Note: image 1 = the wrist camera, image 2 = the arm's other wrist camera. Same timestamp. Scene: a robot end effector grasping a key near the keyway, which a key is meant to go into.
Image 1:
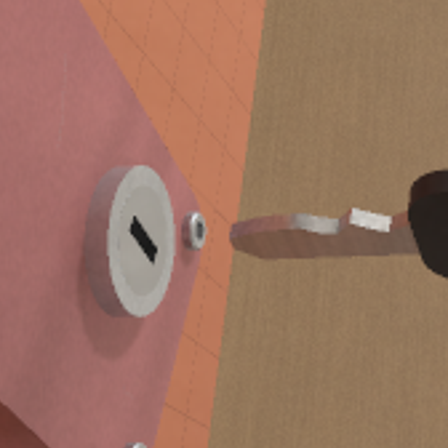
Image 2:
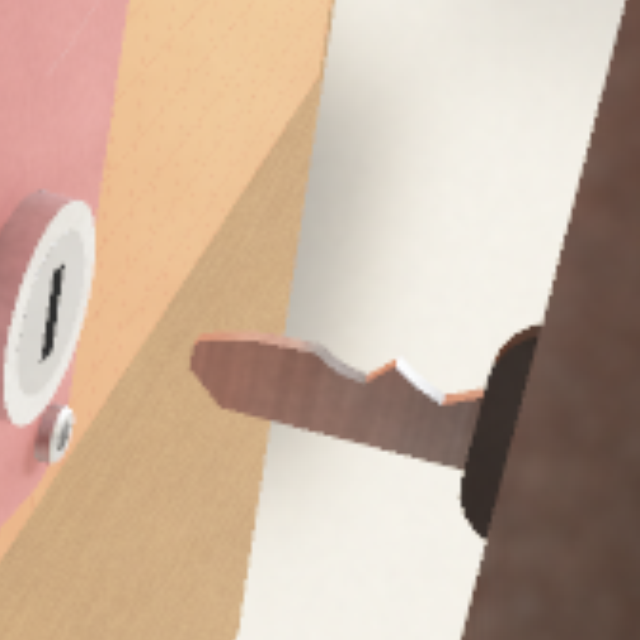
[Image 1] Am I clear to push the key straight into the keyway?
Yes. It's lined up and straight, so guide it straight in.
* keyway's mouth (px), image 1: [143, 240]
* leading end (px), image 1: [233, 236]
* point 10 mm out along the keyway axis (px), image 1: [220, 236]
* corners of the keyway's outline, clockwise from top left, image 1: [133, 214], [157, 249], [152, 265], [128, 231]
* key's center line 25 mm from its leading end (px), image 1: [433, 228]
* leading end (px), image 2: [195, 350]
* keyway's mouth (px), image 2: [52, 313]
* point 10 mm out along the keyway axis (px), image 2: [176, 344]
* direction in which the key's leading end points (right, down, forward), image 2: [-0.97, -0.26, -0.05]
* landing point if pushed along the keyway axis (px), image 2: [52, 314]
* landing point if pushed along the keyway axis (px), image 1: [143, 240]
